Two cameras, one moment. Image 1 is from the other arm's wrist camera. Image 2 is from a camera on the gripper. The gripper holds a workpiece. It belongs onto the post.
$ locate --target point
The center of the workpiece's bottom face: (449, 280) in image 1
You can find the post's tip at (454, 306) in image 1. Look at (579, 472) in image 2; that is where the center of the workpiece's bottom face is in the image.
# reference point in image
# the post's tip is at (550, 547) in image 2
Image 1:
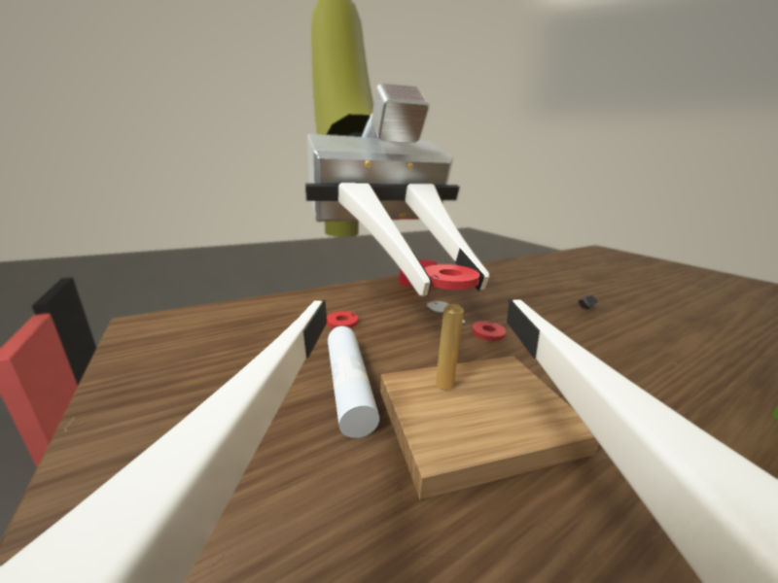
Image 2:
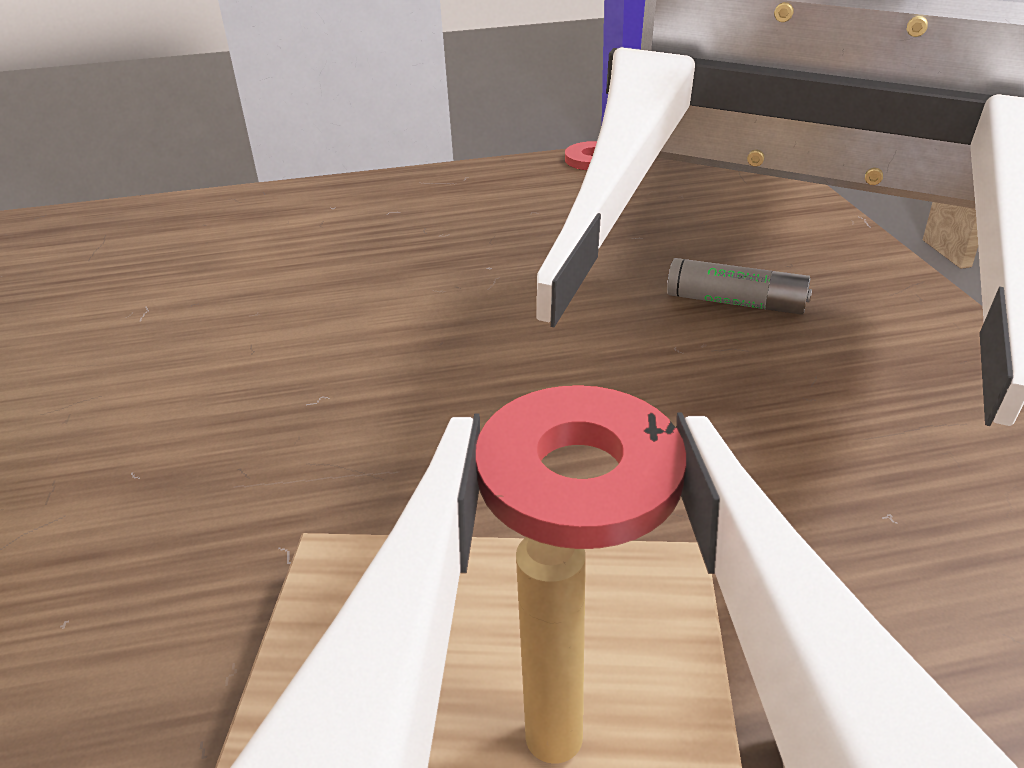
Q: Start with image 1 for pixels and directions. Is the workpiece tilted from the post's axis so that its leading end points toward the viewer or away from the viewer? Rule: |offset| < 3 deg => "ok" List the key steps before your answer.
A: Leading end at (449, 280)
10 mm back along its center line: (451, 262)
If it were straight, that would be at (452, 262)
The difference has a component of 0.1 px away from the viewer
At about 0.52 px/mm, that's 0.1 / 0.52 = 0.2 mm
Its rear end leans asin(0.2 / 10) = 1° that way, so its leading end points toward the viewer
Final answer: ok

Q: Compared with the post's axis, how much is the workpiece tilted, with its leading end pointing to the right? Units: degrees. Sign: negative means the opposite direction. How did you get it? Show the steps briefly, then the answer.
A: Leading end at (449, 280)
10 mm back along its center line: (451, 262)
If it were straight, that would be at (452, 262)
The difference has a component of 0.5 px to the left
At about 1.95 px/mm, that's 0.5 / 1.95 = 0.3 mm
Its rear end leans asin(0.3 / 10) = 2° that way, so its leading end points to the right
Final answer: +2

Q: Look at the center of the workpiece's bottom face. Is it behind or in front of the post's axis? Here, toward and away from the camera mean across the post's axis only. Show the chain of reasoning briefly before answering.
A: Image 1: leading end at (449, 280), post at (454, 306)
Image 2: leading end at (579, 472), post at (550, 547)
Let g be the gap along the axis, d the offset away from image 1's camera, and s the offset to the right in image 1
s ≈ -3.9 mm
In image 1 it looks 13.5 mm out along the axis: 0.92 g + 0.4 d = 13.5
In image 2 it looks 10.4 mm out along the axis: 0.69 g - 0.62 d + 0.38 s = 10.4
Solving: g = 15.5 mm, d = -1.9 mm
Final answer: in front
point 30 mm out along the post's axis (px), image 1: (460, 254)
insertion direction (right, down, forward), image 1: [-0.04, 0.93, 0.35]
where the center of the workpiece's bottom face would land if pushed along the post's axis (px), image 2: (578, 548)
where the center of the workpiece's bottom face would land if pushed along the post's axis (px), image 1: (446, 307)
